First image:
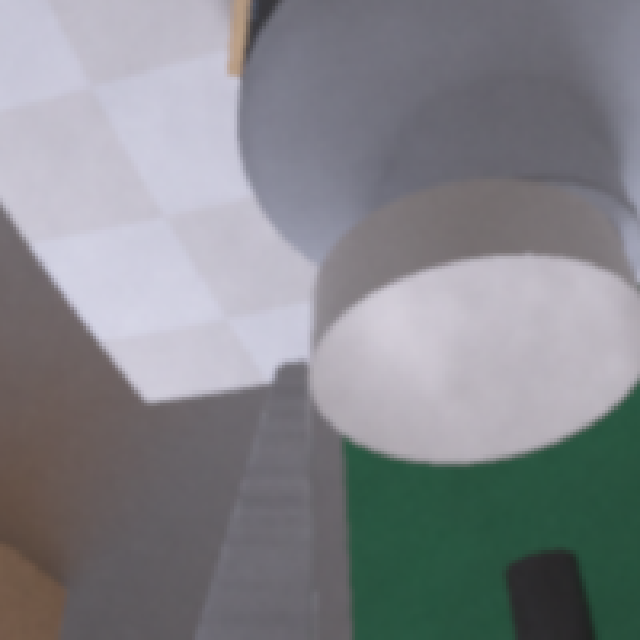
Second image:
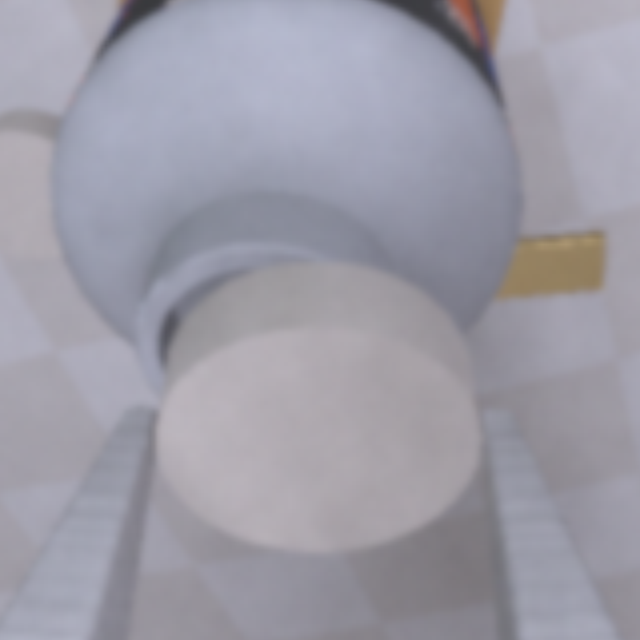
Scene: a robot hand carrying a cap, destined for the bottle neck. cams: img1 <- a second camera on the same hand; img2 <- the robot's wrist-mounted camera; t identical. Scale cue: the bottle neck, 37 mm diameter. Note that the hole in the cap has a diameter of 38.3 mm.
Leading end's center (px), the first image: (471, 296)
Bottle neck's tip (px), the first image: (517, 281)
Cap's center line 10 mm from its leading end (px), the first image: (481, 354)
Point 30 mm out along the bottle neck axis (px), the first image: (568, 464)
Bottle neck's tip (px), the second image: (267, 356)
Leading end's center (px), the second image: (318, 382)
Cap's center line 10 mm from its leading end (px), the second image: (318, 434)
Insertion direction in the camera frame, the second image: [0.00, -0.50, 0.86]
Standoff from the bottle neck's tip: 3.4 mm
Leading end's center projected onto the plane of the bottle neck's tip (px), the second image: (318, 365)
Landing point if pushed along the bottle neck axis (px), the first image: (467, 278)
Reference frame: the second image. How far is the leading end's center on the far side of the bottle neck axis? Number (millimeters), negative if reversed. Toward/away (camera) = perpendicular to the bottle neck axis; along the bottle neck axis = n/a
0.9
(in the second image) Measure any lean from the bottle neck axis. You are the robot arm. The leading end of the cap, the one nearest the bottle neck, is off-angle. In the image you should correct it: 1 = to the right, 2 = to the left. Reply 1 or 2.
1
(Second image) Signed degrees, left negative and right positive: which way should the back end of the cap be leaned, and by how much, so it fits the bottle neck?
-2°
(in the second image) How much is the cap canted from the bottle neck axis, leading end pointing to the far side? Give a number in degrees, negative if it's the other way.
0
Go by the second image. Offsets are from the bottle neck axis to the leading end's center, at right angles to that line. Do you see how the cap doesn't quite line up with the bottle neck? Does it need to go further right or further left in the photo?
It needs to go further left.
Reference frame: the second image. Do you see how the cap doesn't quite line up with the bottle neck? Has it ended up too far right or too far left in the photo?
It's ended up too far right.
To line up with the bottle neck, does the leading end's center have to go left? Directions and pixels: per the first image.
No
